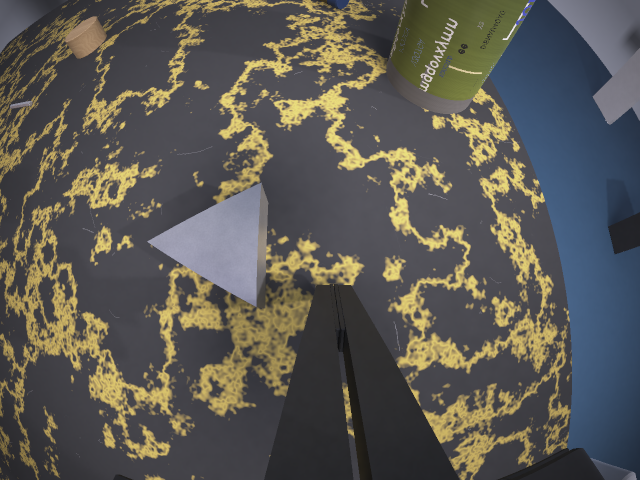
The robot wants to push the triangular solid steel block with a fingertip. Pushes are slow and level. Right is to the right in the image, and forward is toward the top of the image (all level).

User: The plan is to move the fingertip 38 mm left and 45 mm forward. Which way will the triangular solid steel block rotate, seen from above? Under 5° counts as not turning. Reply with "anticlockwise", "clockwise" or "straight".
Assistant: anticlockwise
